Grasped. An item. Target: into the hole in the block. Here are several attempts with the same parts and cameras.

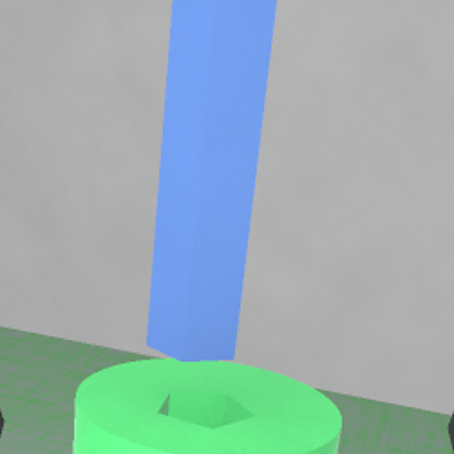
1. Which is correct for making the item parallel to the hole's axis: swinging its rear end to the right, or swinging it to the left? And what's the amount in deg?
0°
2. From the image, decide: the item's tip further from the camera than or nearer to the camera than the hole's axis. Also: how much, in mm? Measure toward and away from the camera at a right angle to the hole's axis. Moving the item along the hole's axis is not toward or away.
Further, 7.0 mm
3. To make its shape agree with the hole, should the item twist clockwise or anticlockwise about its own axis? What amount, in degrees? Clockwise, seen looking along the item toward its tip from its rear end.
Anticlockwise, 21°
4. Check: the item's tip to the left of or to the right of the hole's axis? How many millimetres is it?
Left, 3.2 mm
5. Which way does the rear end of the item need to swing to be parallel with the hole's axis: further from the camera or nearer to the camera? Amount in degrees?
0°
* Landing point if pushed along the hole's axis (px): (188, 392)

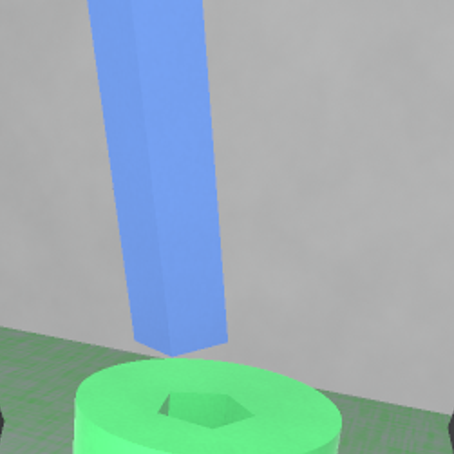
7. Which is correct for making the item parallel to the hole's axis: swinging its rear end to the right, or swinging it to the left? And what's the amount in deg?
Right, 10°
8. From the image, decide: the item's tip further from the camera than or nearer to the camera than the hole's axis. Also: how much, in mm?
Nearer, 0.8 mm
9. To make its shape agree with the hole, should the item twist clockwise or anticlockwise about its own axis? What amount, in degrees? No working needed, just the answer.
Anticlockwise, 21°
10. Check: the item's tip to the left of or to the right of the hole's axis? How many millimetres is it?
Left, 4.9 mm
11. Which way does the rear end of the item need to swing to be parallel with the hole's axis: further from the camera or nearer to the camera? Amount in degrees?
Further, 8°
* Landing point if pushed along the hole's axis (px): (177, 407)

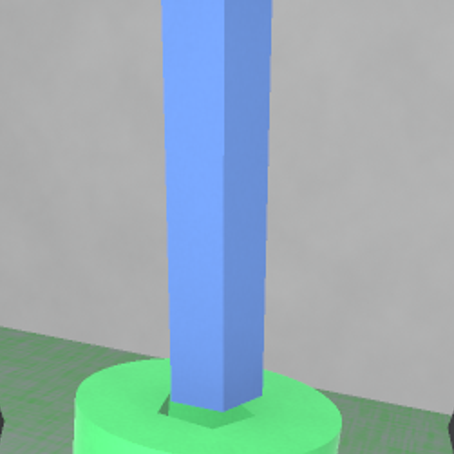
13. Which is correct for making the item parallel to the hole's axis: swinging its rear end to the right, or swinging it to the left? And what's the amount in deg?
Right, 6°
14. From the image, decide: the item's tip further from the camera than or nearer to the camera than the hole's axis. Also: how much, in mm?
Further, 1.6 mm
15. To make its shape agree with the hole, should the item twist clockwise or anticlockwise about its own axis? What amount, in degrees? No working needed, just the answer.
0°
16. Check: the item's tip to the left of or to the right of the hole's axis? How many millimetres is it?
Right, 1.6 mm
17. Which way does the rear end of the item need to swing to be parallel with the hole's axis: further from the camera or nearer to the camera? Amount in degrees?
Further, 2°
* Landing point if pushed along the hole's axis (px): (213, 405)
